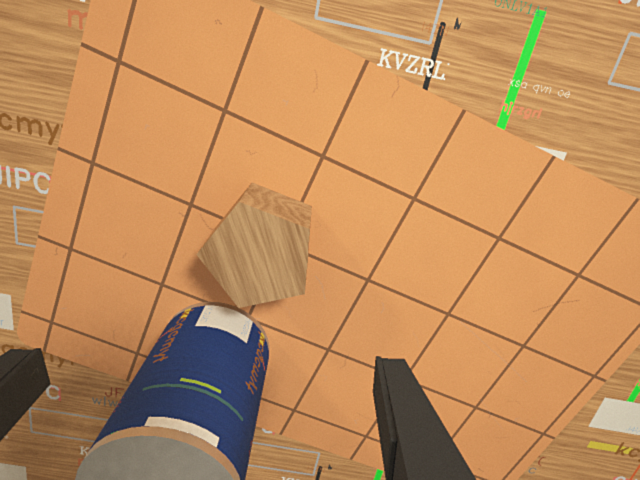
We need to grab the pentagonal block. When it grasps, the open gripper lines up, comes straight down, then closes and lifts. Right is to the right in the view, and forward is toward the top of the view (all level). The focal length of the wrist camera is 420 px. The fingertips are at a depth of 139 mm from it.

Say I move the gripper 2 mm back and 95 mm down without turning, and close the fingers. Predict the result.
It's held firmly, and lifts cleanly.

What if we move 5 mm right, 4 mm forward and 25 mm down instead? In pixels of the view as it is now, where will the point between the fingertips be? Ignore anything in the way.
(239, 317)

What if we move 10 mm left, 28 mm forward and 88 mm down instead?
(229, 208)

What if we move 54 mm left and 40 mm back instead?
(73, 456)

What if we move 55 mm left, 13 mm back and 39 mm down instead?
(108, 333)

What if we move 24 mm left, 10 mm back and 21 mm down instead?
(164, 352)

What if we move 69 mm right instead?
(418, 371)

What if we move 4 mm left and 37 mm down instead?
(223, 310)

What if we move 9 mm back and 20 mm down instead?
(225, 355)
